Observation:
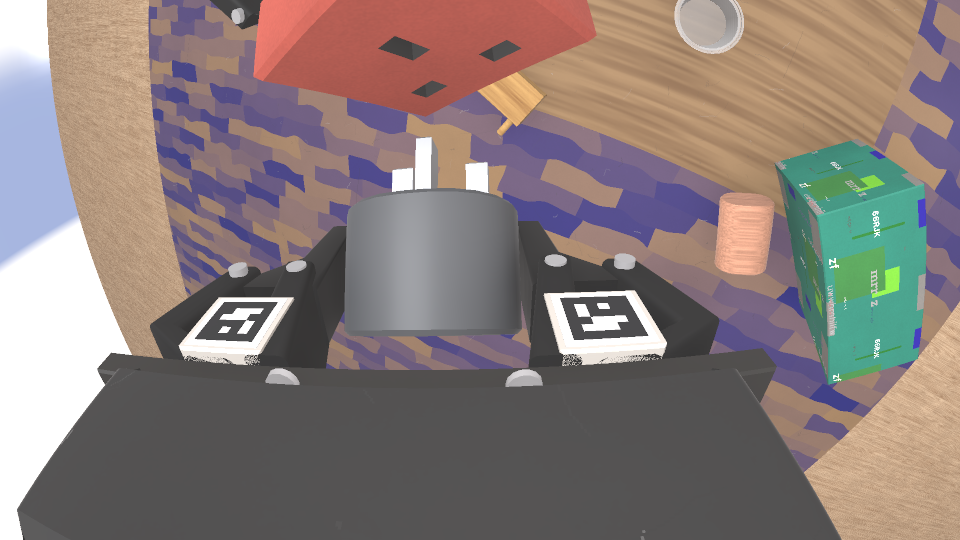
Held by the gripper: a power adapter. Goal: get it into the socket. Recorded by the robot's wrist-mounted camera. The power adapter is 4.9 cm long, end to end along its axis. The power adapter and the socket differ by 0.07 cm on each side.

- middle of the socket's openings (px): (431, 58)
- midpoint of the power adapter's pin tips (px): (433, 154)
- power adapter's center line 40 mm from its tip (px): (433, 299)
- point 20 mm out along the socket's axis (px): (440, 145)
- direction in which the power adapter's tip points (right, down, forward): [-0.02, -0.99, 0.16]
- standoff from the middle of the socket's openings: 11 mm
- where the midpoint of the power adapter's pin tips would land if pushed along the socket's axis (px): (429, 119)
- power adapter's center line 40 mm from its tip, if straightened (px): (450, 299)
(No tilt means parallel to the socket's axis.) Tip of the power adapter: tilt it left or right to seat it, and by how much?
Left by 6°
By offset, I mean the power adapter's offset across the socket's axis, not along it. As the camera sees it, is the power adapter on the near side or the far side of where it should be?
the far side
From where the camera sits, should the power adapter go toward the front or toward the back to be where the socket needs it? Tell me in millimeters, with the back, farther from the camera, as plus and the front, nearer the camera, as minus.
-33 mm
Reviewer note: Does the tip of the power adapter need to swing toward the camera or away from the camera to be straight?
The tip needs to swing 6° toward the camera.
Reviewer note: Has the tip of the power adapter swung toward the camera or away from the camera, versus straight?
The tip has swung 6° away from the camera.
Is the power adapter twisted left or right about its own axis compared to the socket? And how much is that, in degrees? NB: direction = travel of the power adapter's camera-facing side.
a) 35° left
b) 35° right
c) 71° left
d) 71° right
b
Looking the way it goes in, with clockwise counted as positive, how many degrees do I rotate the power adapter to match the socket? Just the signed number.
-35
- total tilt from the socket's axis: 9°
